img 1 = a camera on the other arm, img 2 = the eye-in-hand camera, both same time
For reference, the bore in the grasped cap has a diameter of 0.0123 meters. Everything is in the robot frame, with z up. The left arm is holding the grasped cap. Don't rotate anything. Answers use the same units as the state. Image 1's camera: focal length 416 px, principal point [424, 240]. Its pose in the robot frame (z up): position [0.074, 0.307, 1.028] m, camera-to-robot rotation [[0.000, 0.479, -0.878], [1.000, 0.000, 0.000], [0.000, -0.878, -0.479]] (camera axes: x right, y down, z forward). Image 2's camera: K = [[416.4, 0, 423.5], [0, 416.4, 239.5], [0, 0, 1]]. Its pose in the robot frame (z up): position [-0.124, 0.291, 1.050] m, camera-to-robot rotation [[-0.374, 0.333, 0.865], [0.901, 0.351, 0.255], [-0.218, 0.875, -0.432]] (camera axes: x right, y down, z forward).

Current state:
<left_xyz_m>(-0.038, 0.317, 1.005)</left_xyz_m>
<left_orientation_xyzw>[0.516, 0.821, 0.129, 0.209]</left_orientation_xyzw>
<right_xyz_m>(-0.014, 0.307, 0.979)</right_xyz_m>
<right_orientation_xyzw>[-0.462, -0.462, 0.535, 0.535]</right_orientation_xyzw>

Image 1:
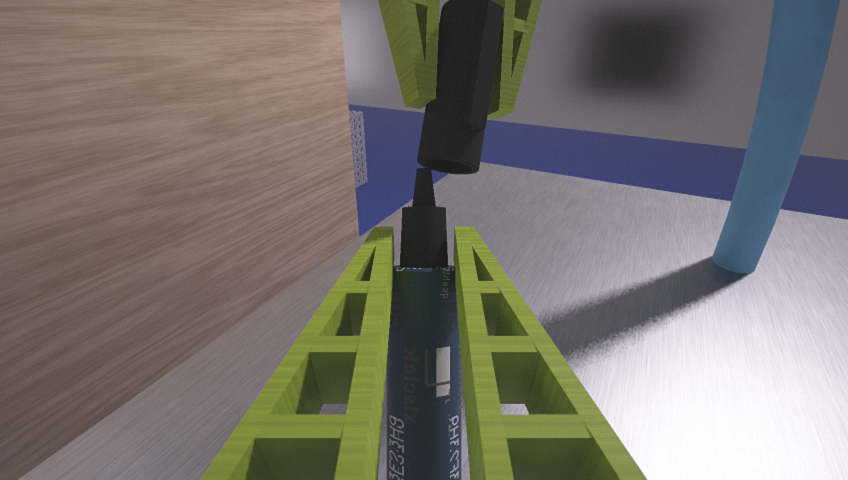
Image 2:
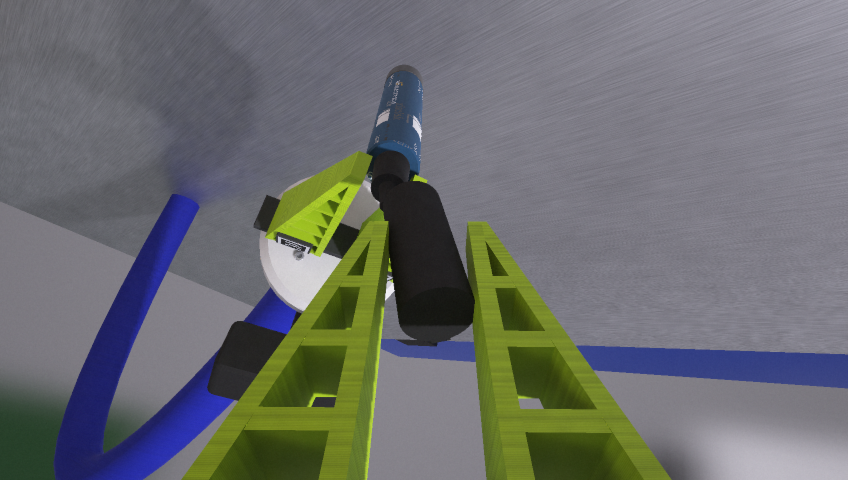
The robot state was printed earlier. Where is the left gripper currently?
(-0.038, 0.317, 1.005)
